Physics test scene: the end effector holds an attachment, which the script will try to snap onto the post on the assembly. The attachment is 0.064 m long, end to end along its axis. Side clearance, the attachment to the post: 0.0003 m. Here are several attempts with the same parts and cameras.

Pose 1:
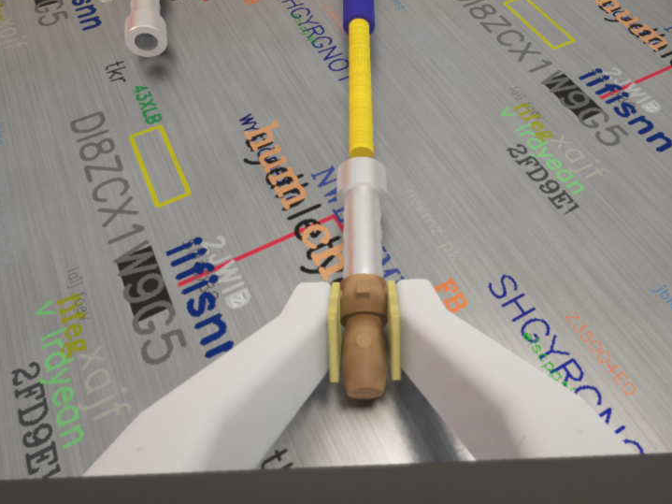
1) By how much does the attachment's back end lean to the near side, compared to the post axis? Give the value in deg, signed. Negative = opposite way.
0
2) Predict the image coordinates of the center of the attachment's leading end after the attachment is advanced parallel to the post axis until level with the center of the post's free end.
(361,152)
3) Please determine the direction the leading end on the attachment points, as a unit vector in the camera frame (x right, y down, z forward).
[-0.04, -0.80, 0.60]

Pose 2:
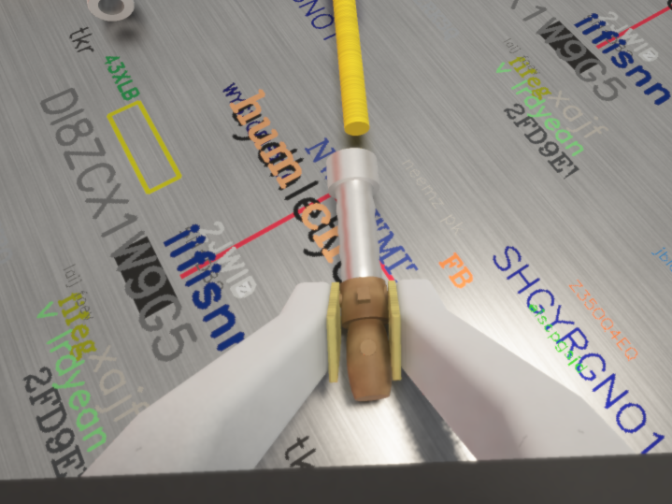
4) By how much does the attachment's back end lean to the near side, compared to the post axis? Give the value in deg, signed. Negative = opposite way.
0
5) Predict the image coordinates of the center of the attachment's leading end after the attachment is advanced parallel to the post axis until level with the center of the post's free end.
(348,129)
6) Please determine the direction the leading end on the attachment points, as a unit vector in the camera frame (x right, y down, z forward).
[-0.10, -0.88, 0.47]

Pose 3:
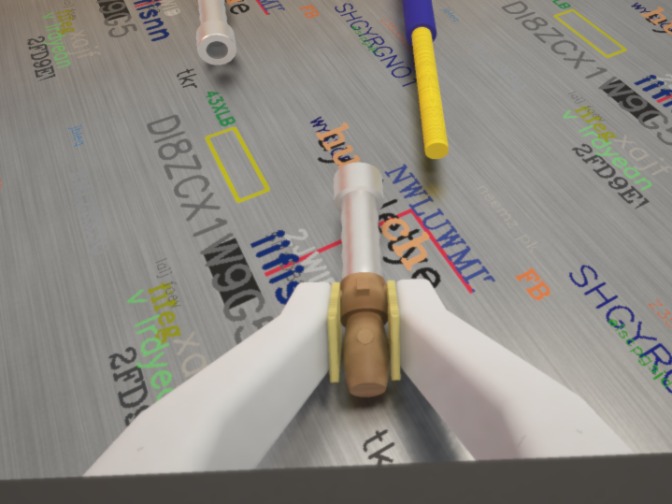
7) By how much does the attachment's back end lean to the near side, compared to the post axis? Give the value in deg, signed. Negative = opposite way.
0
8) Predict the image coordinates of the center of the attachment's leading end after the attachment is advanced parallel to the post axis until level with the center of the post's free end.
(357,151)
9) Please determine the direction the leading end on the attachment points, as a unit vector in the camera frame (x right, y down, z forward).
[-0.07, -0.75, 0.66]

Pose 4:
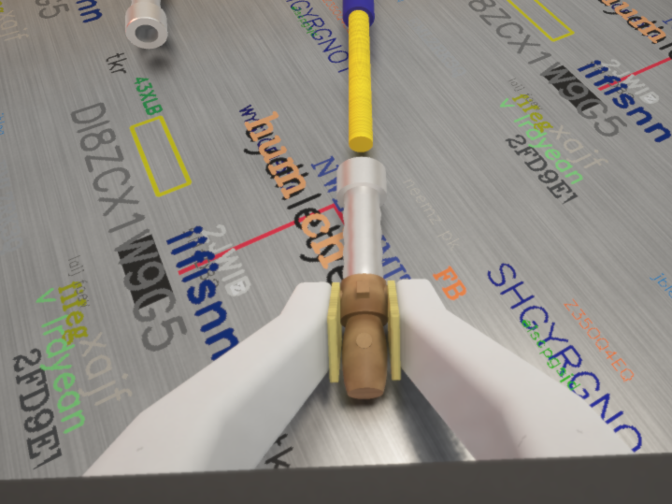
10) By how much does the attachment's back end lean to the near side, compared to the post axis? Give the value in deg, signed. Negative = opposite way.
0
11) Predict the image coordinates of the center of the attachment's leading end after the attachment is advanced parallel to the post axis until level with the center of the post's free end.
(360,144)
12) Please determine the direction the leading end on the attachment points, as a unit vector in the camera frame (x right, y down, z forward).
[-0.04, -0.80, 0.60]

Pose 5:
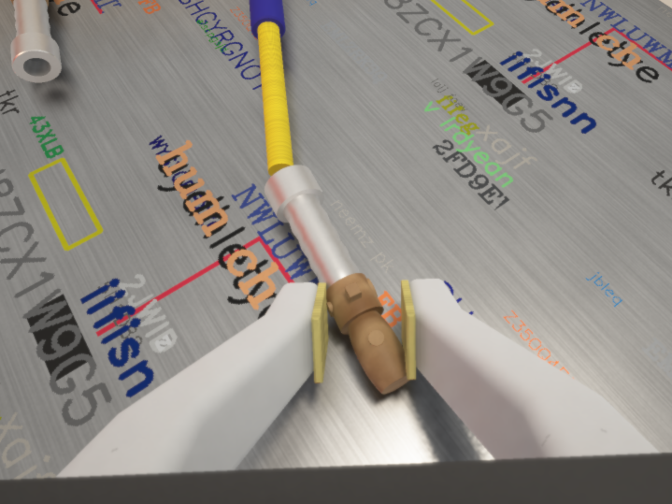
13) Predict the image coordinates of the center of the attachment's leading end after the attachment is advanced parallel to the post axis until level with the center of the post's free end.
(286,170)
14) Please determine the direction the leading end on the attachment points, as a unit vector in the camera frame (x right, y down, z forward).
[-0.48, -0.73, 0.48]

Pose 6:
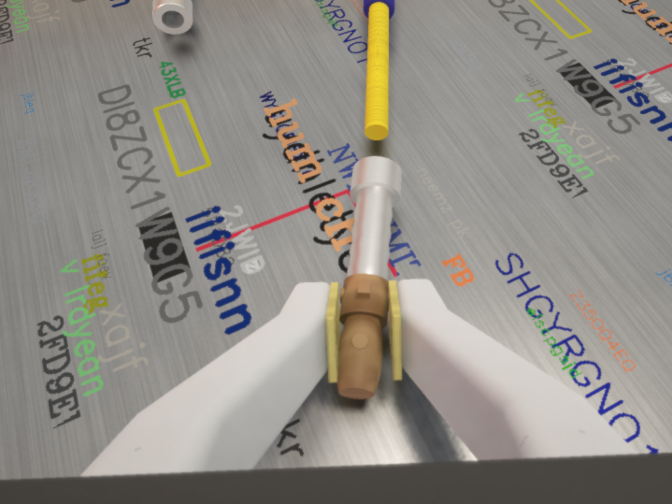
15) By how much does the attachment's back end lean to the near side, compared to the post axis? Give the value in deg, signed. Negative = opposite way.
0
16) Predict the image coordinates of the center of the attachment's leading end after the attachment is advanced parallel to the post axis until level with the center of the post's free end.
(378,128)
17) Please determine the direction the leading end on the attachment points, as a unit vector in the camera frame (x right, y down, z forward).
[0.07, -0.80, 0.59]

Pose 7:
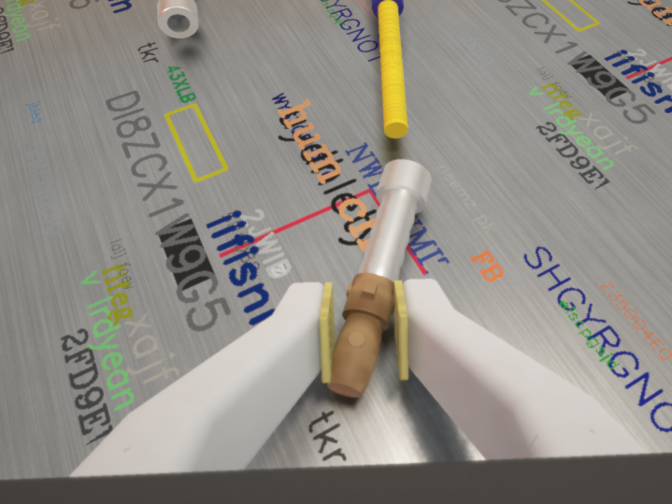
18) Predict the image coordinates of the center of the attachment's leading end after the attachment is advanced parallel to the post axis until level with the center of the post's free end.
(404,131)
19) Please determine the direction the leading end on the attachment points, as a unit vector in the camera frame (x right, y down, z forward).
[0.25, -0.78, 0.58]

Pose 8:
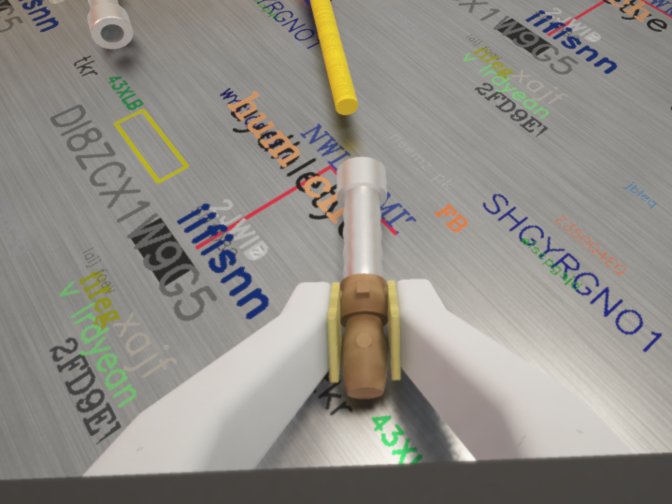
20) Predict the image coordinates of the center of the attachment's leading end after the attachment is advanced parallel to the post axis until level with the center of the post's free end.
(344,104)
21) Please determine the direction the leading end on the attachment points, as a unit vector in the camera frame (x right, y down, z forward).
[-0.04, -0.80, 0.60]
